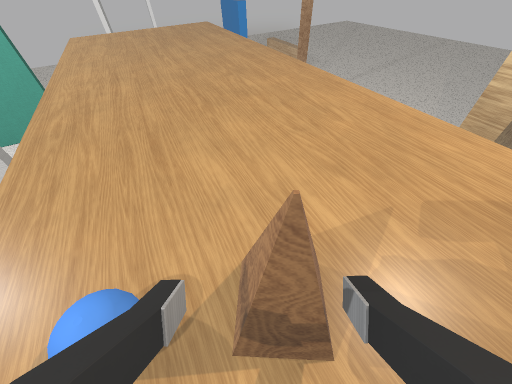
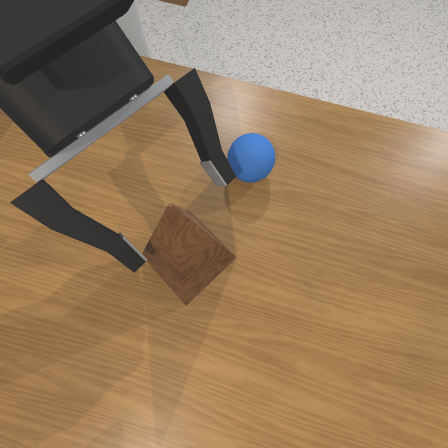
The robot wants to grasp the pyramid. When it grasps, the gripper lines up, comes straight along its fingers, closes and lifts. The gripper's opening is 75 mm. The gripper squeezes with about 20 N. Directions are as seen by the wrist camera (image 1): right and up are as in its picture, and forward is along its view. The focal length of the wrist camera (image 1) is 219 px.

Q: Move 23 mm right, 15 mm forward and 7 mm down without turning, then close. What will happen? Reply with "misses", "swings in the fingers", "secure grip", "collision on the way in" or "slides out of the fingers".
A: secure grip

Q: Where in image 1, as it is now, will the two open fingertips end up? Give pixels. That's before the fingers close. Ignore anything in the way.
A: (236, 296) and (374, 293)

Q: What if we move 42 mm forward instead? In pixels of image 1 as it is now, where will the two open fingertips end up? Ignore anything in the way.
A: (205, 265) and (317, 263)

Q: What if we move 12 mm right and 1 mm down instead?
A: (210, 298) and (367, 294)

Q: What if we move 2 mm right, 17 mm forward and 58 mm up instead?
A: (198, 176) and (333, 172)

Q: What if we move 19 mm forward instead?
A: (196, 279) and (328, 276)

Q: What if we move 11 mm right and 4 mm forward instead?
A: (210, 291) and (362, 288)

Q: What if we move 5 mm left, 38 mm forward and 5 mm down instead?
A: (196, 275) and (311, 272)

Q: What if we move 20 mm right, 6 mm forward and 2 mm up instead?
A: (229, 286) and (378, 283)
